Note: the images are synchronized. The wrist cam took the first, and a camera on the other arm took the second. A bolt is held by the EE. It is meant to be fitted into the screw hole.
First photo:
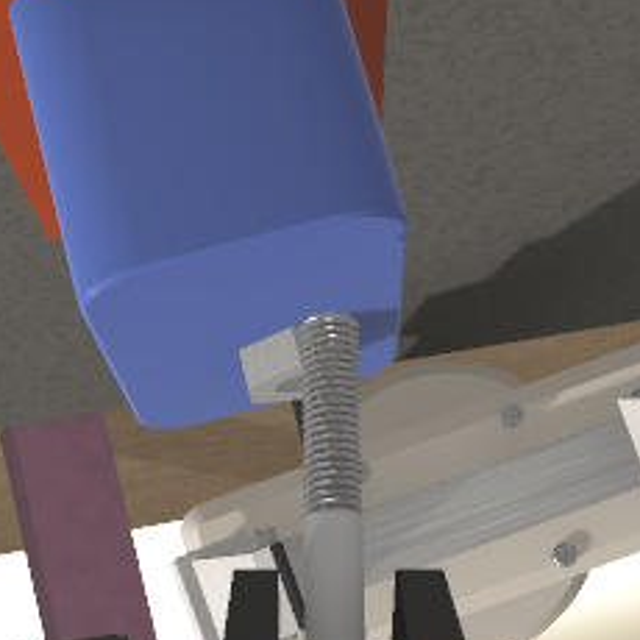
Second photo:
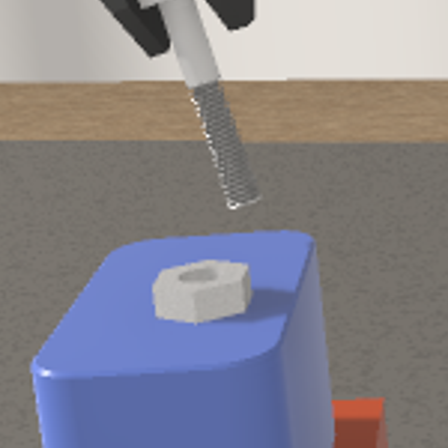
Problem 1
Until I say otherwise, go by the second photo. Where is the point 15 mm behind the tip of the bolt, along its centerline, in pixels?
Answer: (210, 100)

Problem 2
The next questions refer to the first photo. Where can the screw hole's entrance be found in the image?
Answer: (303, 382)

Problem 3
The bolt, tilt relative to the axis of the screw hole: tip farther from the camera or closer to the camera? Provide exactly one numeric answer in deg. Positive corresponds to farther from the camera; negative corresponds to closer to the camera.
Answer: 7

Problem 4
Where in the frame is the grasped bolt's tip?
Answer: (329, 323)

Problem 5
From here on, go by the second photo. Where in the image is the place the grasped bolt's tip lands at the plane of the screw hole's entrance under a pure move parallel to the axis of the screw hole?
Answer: (247, 218)

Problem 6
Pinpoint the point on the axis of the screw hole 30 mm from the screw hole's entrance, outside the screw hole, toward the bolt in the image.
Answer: (172, 37)

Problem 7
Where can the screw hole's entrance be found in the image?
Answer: (201, 275)

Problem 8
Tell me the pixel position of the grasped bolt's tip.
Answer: (246, 203)

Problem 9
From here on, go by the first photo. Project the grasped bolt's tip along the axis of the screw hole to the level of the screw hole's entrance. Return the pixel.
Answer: (323, 300)

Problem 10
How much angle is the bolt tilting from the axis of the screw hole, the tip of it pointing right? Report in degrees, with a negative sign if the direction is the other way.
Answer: 13

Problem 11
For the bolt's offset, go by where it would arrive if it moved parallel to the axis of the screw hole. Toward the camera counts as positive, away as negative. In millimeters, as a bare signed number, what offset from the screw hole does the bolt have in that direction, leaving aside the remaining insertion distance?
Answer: 24

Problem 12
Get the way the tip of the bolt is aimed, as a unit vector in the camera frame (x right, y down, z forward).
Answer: [0.00, -0.95, 0.32]

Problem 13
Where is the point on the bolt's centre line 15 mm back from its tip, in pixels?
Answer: (332, 489)

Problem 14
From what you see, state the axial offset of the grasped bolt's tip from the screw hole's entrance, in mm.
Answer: 2

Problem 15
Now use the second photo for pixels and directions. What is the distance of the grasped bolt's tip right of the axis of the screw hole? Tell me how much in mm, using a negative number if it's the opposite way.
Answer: 7

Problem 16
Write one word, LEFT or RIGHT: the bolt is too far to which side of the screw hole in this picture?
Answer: RIGHT

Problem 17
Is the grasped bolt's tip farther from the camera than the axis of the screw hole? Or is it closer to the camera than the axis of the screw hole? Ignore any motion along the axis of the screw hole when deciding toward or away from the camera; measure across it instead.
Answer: Farther

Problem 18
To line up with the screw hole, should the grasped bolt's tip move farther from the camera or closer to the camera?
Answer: Closer
